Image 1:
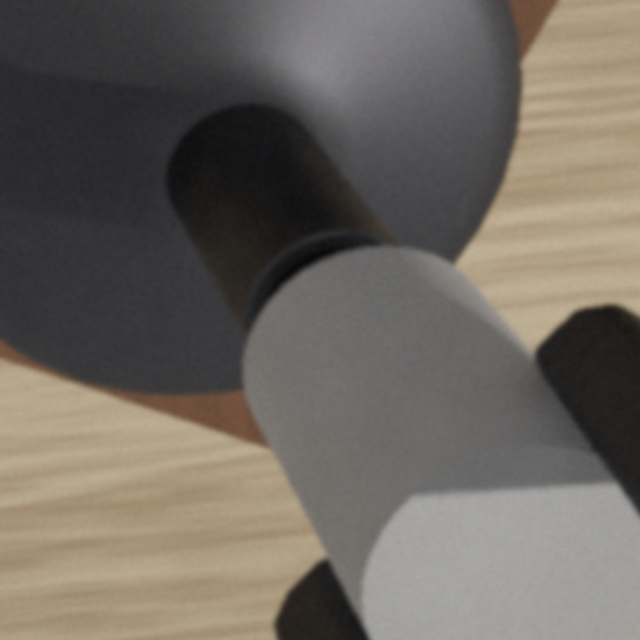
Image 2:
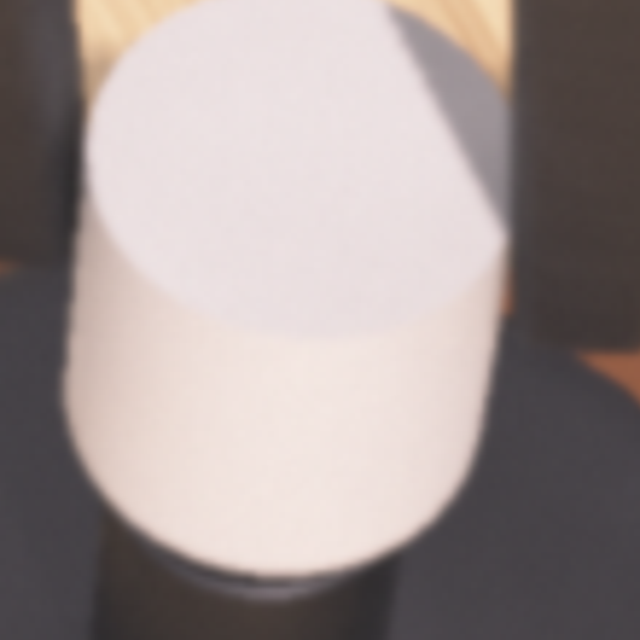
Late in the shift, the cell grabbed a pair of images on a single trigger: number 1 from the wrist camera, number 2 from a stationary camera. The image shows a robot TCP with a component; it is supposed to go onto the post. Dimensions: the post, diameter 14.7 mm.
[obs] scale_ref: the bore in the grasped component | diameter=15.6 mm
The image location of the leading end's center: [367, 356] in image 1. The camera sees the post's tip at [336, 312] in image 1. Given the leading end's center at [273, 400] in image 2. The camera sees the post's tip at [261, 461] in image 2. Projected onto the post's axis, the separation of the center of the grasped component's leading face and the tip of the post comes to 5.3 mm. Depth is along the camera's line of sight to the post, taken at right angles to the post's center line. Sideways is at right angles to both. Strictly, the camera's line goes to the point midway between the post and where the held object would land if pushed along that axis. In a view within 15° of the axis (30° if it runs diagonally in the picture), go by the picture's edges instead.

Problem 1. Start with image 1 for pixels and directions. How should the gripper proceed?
It's lined up and straight, so guide it straight on.

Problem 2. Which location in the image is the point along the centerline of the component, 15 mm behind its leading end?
[474, 515]

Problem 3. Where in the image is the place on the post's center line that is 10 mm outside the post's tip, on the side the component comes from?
[397, 403]

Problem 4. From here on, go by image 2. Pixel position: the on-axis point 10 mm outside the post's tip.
[276, 346]

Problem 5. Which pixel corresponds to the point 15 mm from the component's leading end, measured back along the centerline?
[297, 219]

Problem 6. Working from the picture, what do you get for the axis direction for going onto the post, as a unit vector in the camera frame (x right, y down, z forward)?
[-0.02, 0.57, 0.82]

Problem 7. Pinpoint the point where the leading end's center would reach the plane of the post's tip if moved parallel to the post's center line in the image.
[265, 460]

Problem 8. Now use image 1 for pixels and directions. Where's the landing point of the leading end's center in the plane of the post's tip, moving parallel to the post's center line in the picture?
[336, 310]
